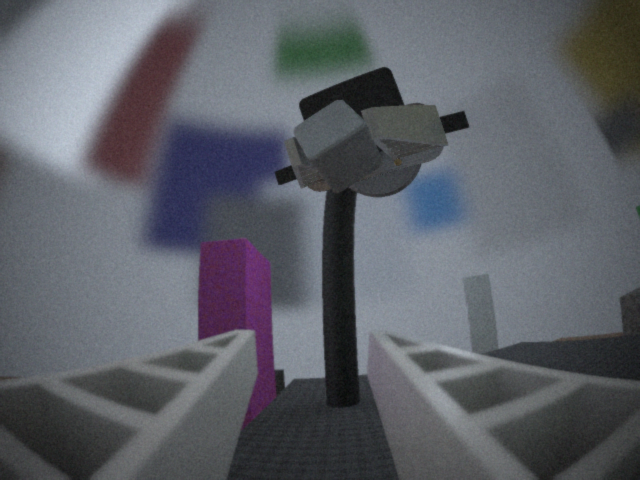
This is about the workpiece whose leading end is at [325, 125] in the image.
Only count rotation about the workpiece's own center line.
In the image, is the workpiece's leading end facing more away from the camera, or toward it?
Toward

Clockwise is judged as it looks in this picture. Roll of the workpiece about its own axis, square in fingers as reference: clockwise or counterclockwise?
Counterclockwise

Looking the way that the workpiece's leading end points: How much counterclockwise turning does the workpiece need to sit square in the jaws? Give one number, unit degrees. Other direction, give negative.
22

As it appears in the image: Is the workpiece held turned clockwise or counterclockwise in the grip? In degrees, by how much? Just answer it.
Counterclockwise, 22 deg
